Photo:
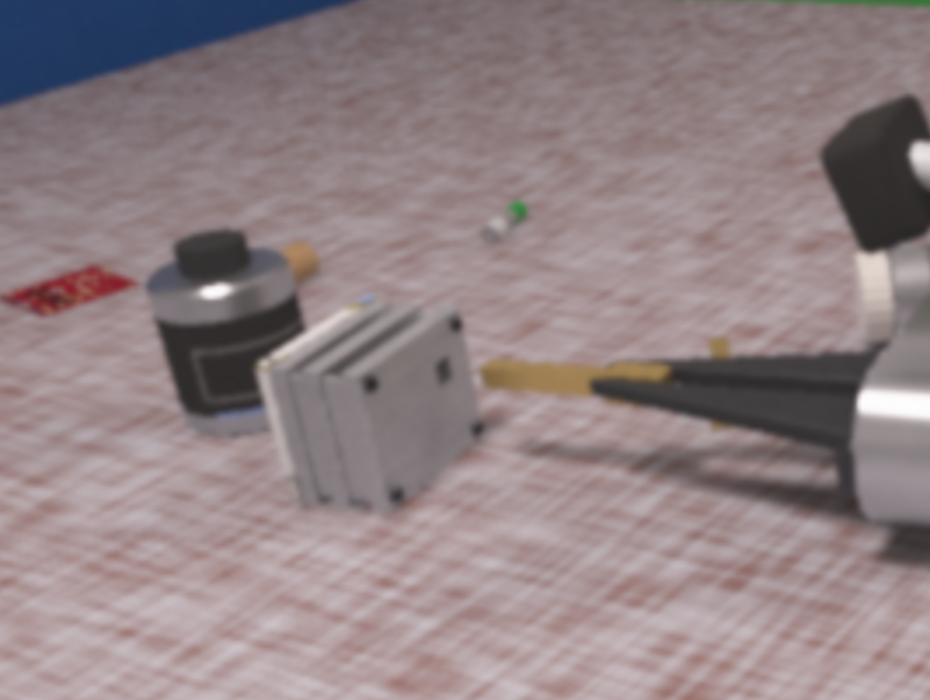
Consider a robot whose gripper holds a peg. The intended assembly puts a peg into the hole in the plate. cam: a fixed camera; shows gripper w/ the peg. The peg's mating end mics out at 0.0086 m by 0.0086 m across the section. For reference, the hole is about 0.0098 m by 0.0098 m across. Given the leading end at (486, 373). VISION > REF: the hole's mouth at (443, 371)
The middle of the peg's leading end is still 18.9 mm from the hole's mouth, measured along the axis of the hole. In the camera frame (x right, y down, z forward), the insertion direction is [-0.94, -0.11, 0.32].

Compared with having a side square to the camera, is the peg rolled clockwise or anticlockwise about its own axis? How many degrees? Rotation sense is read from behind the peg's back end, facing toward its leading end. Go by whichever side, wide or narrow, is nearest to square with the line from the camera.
Unclear from this view: probably between 3° anticlockwise and 68° anticlockwise. I'd look again from closer, or from another side.
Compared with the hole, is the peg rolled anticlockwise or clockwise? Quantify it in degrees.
Hard to tell from this view: somewhere between 6° clockwise and 59° anticlockwise. I'd look again from closer, or from another side.
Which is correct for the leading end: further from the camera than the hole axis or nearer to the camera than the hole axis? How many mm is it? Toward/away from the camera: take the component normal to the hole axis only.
Can't tell exactly from this view: somewhere between 9.0 mm nearer and 2.0 mm further. I'd look again from closer, or from another side.
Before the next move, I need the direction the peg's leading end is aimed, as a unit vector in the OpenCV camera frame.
[-0.94, -0.11, 0.32]
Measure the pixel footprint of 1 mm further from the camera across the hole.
1.4
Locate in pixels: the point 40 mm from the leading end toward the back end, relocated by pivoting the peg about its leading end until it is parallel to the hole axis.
(579, 380)
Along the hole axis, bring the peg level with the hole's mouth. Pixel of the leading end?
(443, 370)
